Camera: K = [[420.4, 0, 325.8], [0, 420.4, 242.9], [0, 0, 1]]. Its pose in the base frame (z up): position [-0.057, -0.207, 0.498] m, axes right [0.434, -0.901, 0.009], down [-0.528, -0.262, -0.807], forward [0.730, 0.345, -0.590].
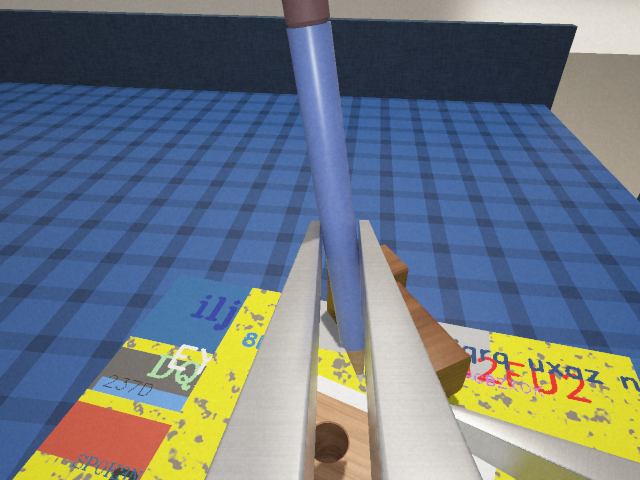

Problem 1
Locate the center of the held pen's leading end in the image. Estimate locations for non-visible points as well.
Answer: [360, 381]

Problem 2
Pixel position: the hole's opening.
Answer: [327, 441]

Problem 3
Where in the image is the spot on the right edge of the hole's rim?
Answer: [348, 443]

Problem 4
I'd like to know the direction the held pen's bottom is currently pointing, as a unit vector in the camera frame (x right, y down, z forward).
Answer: [0.14, 0.85, 0.51]

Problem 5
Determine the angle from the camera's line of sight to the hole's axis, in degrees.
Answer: 29

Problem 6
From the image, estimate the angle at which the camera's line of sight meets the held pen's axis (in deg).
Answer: 41

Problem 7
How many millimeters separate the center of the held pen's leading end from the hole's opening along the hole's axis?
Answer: 38.4 mm

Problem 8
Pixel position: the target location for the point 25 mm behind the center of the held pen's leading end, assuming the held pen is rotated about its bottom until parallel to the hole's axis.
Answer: [365, 334]

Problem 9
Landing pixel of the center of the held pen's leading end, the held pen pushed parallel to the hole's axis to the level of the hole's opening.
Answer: [355, 438]

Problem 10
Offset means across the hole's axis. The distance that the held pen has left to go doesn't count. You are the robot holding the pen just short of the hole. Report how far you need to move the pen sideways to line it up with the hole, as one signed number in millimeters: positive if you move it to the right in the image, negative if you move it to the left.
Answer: -11.4 mm

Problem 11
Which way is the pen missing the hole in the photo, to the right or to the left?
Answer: It's missing it to the right.

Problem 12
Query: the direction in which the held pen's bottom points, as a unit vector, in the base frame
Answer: [-0.01, -0.17, -0.98]

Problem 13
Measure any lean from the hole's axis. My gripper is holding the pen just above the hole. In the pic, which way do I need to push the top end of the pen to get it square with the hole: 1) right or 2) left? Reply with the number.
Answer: 1

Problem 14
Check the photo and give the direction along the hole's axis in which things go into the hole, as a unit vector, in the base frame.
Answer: [0.00, 0.00, -1.00]

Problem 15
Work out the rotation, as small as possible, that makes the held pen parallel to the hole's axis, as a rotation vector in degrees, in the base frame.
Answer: [10, -1, 0]

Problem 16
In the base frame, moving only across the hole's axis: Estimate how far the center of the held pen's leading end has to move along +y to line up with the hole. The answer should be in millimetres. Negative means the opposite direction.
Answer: 9.8

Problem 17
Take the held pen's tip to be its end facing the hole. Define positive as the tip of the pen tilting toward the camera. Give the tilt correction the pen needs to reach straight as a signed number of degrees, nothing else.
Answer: -4

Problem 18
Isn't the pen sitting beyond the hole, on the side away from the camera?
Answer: Yes

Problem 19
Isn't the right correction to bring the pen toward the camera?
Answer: Yes
